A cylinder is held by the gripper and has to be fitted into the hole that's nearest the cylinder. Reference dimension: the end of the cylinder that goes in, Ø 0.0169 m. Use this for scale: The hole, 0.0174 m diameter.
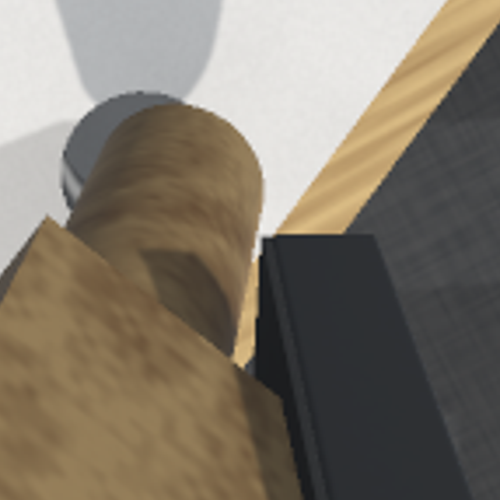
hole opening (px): [143, 173]
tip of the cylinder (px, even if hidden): [181, 179]
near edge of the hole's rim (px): [125, 93]
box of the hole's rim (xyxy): [60, 91, 225, 254]
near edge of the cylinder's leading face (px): [166, 114]
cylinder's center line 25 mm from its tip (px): [142, 293]
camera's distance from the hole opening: 17.0 cm
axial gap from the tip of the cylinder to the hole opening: 6.3 mm
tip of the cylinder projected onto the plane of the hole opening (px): [176, 158]
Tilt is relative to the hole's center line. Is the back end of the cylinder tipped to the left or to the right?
left
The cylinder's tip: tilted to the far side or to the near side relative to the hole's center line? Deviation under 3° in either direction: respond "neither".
neither
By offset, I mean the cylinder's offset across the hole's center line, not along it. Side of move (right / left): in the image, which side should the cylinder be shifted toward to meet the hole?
Left
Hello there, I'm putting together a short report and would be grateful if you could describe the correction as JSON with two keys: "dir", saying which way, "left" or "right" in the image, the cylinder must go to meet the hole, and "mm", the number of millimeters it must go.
{"dir": "left", "mm": 3.7}
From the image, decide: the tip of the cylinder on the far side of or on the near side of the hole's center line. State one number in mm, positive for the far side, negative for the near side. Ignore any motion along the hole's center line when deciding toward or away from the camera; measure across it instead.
-0.8
